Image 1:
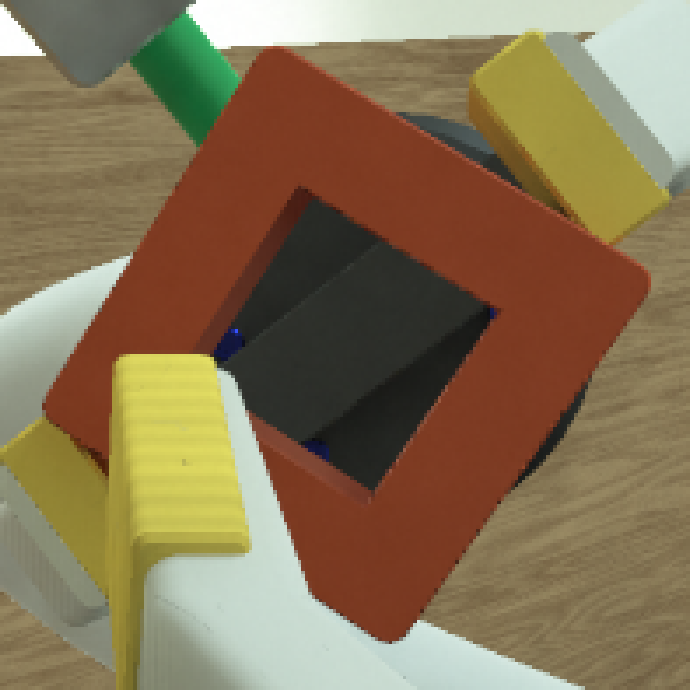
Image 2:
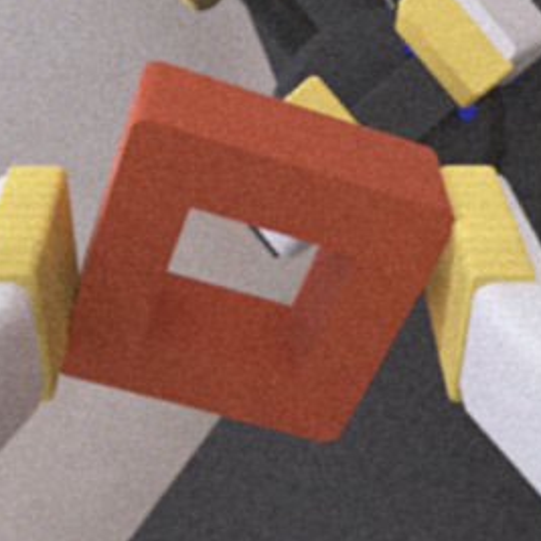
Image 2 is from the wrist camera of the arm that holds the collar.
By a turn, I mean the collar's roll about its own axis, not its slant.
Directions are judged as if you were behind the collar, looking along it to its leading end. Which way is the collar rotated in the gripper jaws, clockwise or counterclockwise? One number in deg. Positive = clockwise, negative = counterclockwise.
19
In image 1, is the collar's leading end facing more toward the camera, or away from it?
Toward
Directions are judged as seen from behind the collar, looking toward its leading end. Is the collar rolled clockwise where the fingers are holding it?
Yes
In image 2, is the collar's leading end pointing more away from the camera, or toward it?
Away
